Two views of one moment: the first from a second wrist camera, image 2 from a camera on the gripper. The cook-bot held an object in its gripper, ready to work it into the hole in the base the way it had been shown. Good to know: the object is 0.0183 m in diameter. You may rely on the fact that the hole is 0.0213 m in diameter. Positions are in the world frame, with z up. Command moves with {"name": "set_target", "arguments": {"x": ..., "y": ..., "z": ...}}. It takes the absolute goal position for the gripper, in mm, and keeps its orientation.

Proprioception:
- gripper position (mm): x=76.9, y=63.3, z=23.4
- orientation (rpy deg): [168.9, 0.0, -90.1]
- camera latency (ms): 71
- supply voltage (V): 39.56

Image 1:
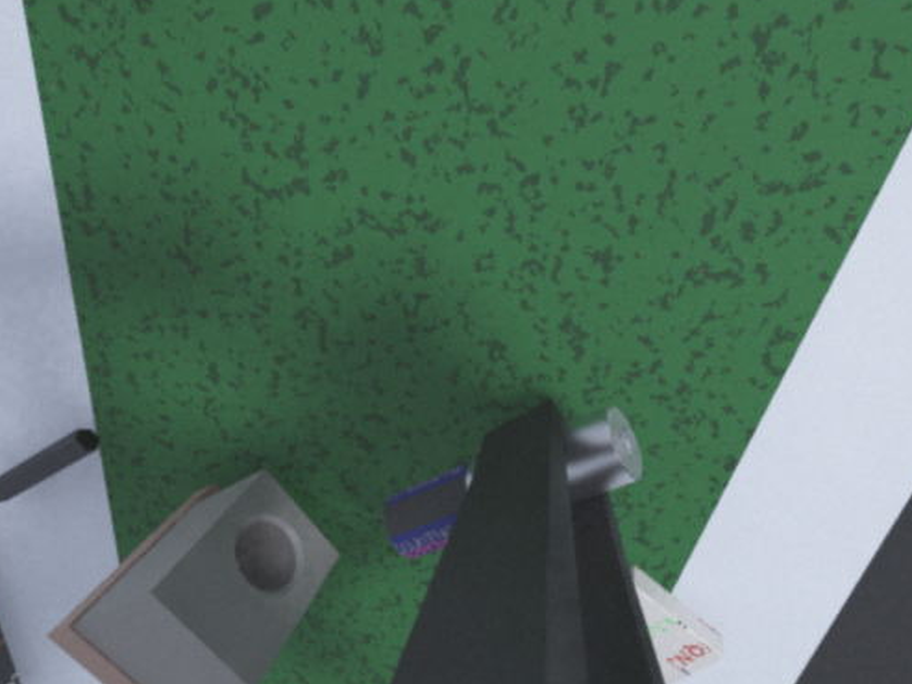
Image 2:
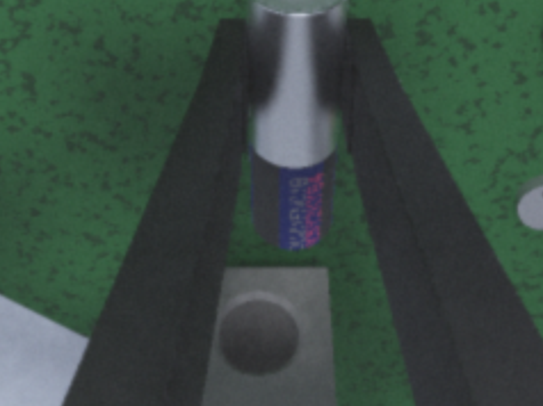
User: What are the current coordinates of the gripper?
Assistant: x=76.9, y=63.3, z=23.4

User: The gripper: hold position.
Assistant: {"name": "set_target", "arguments": {"x": 76.9, "y": 63.3, "z": 23.4}}
